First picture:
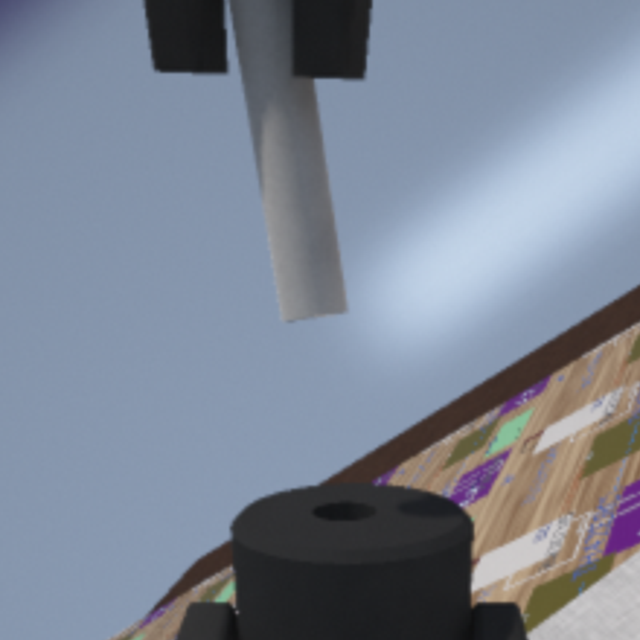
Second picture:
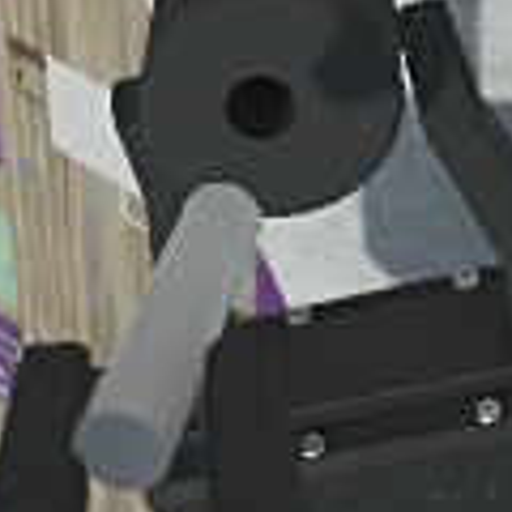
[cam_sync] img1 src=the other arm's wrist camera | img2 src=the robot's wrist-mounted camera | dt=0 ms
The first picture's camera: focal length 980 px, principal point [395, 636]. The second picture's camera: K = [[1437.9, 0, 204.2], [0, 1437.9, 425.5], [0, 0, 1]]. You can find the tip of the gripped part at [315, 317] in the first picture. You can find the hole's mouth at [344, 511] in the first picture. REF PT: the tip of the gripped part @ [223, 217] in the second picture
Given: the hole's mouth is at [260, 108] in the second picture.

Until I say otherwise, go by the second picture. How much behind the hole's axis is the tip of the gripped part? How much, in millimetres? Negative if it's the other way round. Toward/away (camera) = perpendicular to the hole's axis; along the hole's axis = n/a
0

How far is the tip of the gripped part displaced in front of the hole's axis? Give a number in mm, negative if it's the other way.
0

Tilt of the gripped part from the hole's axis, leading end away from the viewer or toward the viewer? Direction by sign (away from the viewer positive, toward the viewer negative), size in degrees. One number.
+4

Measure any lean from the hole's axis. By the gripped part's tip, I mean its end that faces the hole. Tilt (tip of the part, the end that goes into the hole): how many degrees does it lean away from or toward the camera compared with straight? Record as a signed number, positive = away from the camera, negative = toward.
4°

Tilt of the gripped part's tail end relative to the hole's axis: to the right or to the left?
left

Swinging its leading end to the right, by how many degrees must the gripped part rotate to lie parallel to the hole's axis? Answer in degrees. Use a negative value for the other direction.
-10

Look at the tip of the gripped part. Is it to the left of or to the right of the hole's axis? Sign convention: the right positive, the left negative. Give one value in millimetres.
-4
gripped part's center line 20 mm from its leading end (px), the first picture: [290, 160]
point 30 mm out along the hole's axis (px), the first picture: [339, 299]
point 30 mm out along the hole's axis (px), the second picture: [254, 233]
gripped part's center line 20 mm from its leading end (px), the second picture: [185, 305]
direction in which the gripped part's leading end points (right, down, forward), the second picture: [0.22, -0.59, 0.78]
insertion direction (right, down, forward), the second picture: [0.05, -0.66, 0.75]
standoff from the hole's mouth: 28 mm
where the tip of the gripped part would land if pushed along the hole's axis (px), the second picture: [231, 104]
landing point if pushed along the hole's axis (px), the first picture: [321, 508]
